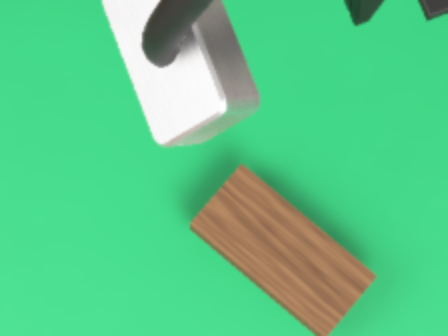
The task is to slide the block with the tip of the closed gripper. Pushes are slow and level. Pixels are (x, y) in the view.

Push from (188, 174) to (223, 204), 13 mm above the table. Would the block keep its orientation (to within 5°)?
Yes.
